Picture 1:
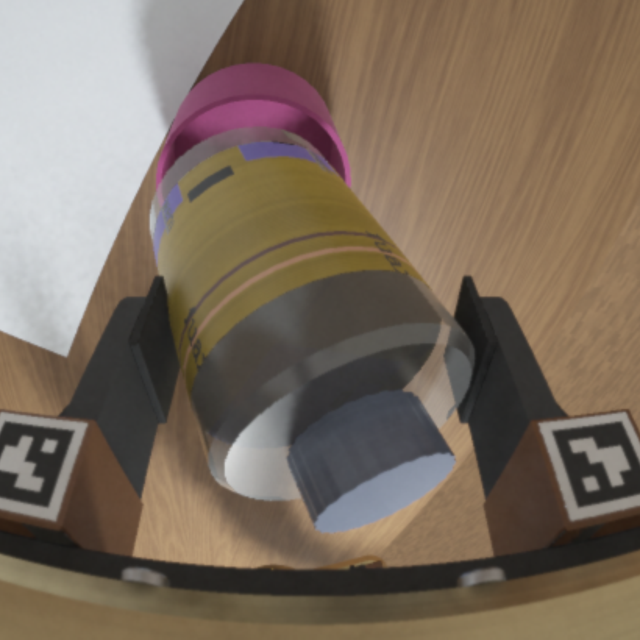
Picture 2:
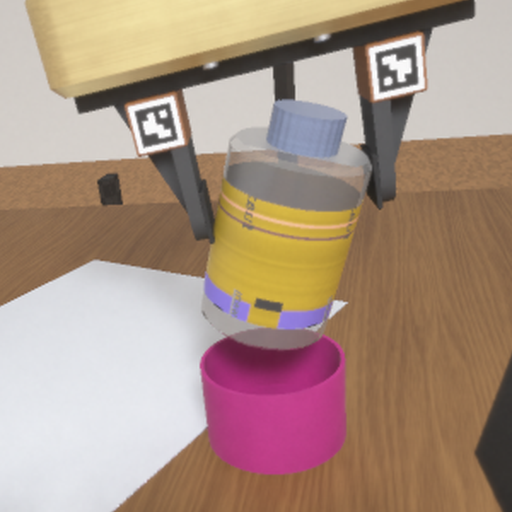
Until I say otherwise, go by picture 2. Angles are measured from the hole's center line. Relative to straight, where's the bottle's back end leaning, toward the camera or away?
It's leaning toward the camera.
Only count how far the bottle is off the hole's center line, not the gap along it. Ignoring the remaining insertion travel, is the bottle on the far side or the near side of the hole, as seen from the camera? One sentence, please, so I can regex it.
It is on the far side.
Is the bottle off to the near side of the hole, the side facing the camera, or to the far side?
far
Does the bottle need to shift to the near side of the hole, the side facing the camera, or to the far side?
near
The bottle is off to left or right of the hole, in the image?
Left
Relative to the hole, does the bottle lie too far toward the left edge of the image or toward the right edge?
It lies too far toward the left edge.
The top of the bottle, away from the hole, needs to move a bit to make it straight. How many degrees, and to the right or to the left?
15° to the left
